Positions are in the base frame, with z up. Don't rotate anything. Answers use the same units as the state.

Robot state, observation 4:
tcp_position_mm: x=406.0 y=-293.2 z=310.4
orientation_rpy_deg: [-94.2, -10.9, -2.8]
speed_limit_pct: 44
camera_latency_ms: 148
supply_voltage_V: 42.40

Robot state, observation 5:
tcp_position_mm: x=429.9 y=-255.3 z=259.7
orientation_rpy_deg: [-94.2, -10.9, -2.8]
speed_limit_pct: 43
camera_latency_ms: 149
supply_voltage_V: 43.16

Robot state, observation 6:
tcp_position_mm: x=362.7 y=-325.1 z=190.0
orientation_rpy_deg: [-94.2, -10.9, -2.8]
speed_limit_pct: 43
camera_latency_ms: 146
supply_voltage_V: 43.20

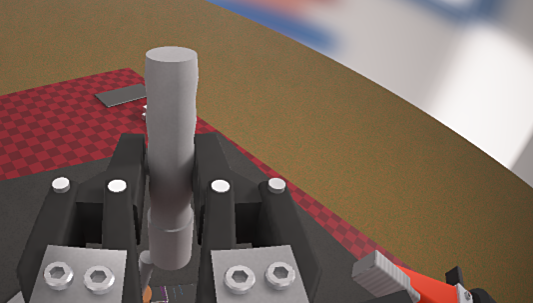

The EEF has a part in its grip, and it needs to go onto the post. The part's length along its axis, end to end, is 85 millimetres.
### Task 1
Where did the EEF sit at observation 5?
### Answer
x=429.9 y=-255.3 z=259.7
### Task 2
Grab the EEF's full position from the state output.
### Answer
x=362.7 y=-325.1 z=190.0
